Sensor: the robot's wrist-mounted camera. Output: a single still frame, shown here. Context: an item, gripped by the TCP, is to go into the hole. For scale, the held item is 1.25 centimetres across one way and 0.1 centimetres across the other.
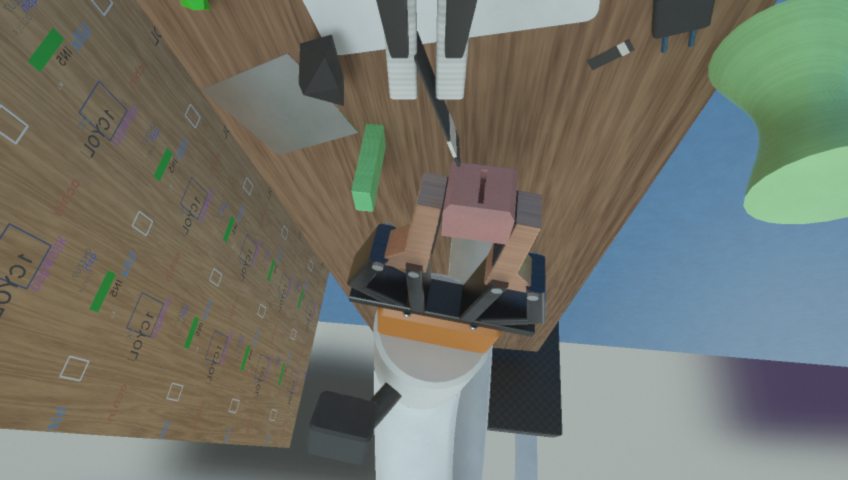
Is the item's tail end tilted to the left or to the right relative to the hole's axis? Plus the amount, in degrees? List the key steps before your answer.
Leading end at (458, 152)
30 mm back along its center line: (424, 65)
If it were straight, that would be at (466, 65)
The difference has a component of 42.6 px to the left
At about 4.09 px/mm, that's 42.6 / 4.09 = 10.4 mm
Its tail end leans asin(10.4 / 30) = 20° that way, so its leading end points to the right
Answer: Left, 20°
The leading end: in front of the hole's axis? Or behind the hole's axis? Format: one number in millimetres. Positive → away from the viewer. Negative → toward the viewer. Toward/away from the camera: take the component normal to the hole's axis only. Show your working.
Leading end at (458, 152), hole at (482, 186)
Gap along the axis ≈ 11.6 mm
Pushed straight in, it lands at (456, 177)
Its miss has a component of 5.9 px away from the viewer
Scale that way ≈ 2.43 px/mm
Offset = 5.9 / 2.43 = 2.4 mm
Answer: 2.4
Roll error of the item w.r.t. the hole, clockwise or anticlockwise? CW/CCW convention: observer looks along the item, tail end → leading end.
Anticlockwise
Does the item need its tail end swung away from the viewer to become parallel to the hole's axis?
No
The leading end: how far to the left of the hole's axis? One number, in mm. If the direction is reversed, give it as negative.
8.8
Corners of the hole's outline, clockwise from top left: (481, 170), (487, 170), (483, 203), (478, 202)
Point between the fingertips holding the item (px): (426, 88)
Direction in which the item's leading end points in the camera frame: [0.34, 0.56, 0.76]
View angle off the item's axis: 49°
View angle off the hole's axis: 39°
